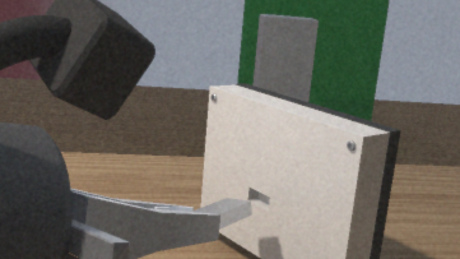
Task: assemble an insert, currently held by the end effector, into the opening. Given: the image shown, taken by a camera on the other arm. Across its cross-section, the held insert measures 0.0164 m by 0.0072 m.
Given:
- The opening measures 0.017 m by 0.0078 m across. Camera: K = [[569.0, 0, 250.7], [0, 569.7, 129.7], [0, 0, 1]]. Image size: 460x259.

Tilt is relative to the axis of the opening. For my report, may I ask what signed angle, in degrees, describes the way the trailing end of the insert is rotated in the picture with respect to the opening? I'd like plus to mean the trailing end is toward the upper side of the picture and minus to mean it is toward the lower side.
-6°
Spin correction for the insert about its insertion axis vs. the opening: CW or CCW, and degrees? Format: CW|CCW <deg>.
CW 12
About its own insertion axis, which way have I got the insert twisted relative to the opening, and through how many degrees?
Counterclockwise, through 12 degrees.
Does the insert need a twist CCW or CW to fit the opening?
It needs a 12° twist CW.
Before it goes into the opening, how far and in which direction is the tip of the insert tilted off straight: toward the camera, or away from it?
9° away from the camera
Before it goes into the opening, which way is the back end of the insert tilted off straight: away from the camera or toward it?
The back end is tilted 9° toward the camera.
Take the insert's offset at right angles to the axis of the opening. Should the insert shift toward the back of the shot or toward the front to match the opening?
Toward the back
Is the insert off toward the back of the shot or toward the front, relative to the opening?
Toward the front
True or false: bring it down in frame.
False
